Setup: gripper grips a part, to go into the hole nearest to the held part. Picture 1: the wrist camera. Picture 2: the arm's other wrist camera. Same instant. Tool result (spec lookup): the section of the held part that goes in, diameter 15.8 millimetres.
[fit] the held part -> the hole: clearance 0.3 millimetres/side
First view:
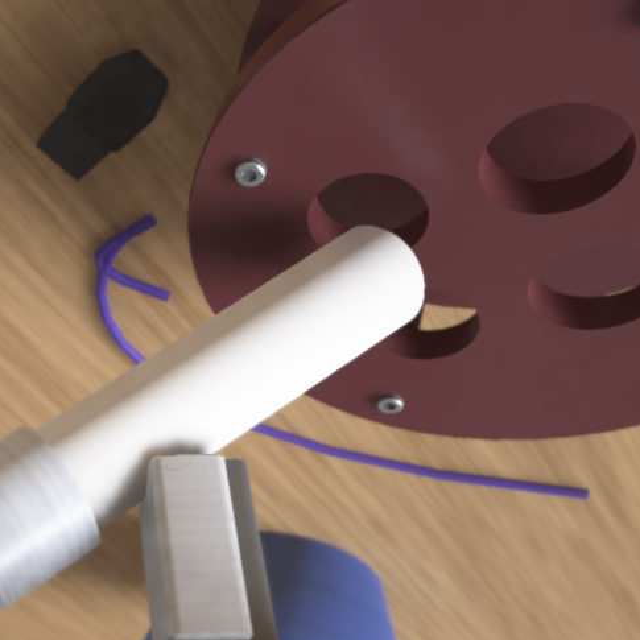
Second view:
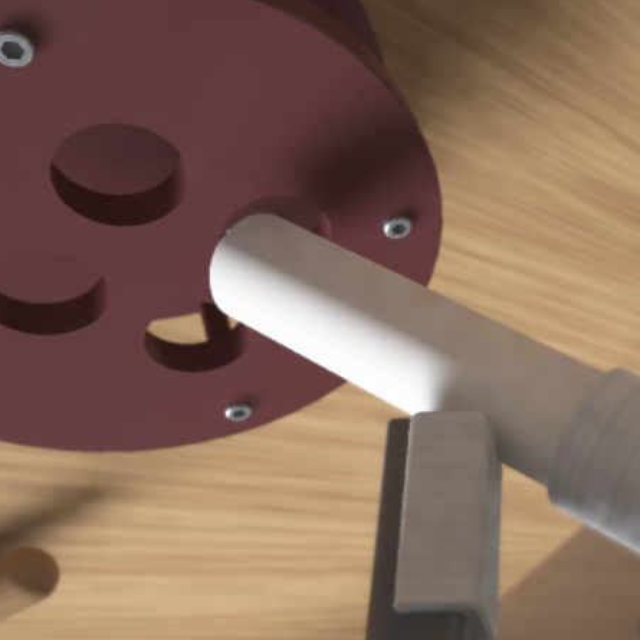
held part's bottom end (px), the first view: (382, 273)
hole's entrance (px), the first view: (366, 219)
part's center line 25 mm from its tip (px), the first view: (250, 359)
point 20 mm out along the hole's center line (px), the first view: (340, 322)
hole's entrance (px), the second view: (277, 239)
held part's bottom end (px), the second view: (250, 264)
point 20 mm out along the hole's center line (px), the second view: (307, 336)
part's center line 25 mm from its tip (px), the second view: (382, 331)
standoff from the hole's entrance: 6.4 mm
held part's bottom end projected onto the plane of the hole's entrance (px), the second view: (241, 234)
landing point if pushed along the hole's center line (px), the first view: (389, 242)
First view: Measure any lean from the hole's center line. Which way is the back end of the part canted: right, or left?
It's canted left.
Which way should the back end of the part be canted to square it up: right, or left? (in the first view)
It should be canted right.
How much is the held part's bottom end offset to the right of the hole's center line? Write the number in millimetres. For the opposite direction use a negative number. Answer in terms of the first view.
3.8
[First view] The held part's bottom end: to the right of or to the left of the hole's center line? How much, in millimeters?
right, 3.8 mm
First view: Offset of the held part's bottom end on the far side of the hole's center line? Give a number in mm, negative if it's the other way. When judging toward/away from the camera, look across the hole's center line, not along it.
3.7
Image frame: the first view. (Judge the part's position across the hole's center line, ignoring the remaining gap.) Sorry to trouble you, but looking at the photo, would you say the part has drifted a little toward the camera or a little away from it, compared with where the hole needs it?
away
